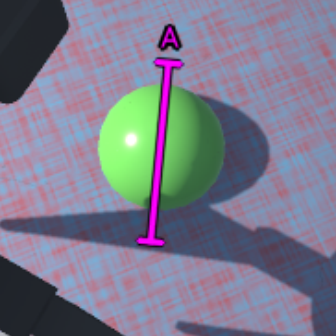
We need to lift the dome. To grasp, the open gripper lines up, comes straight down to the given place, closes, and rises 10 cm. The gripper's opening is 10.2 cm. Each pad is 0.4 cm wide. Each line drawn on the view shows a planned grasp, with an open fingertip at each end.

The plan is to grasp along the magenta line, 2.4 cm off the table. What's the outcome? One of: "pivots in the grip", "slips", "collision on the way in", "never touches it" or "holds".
slips
